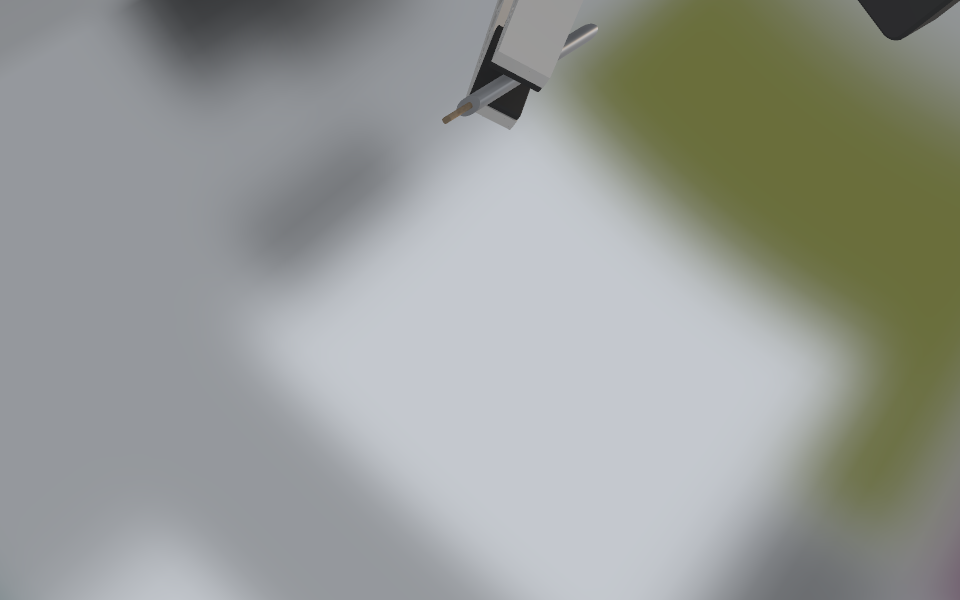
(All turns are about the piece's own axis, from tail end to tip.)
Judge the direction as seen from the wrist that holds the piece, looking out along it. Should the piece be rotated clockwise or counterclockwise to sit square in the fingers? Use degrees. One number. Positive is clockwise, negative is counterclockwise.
15

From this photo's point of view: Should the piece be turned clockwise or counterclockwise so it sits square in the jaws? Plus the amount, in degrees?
counterclockwise, 15°
